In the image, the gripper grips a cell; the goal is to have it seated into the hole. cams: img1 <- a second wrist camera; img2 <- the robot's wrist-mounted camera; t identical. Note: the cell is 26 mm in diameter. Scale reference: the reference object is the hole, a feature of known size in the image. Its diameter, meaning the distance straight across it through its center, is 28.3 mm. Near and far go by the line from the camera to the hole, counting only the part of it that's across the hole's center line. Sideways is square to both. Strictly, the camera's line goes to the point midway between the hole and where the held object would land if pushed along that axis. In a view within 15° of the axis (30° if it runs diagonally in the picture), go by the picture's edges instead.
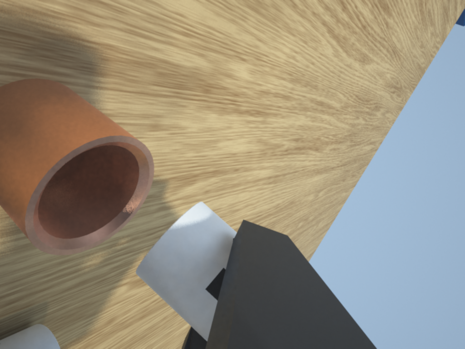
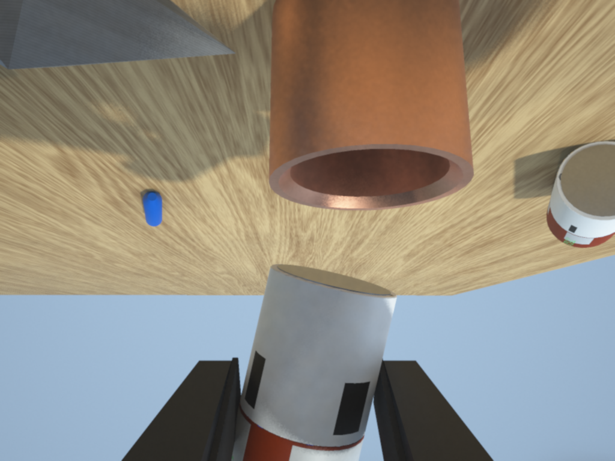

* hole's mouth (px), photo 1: (98, 197)
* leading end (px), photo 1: (169, 236)
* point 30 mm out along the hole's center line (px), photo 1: (178, 272)
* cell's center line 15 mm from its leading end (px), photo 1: (210, 273)
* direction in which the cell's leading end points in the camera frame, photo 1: [-0.75, -0.65, 0.12]
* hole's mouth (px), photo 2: (368, 184)
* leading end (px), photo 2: (333, 278)
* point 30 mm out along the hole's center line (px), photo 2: (373, 357)
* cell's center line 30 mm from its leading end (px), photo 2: (300, 421)
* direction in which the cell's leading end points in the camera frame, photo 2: [0.22, -0.97, -0.02]
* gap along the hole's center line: 15.3 mm
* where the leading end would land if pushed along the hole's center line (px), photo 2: (332, 205)
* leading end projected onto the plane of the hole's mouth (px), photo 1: (135, 205)
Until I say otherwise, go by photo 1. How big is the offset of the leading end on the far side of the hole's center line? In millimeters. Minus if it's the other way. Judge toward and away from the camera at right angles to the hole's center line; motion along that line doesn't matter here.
14.2
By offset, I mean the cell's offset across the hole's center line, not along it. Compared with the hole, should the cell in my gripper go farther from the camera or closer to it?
It should go closer to the camera.
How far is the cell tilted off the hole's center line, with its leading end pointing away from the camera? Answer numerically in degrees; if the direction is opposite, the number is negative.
-19
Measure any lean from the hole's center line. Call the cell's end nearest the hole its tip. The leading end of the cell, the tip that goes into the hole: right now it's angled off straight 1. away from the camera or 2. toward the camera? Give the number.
2
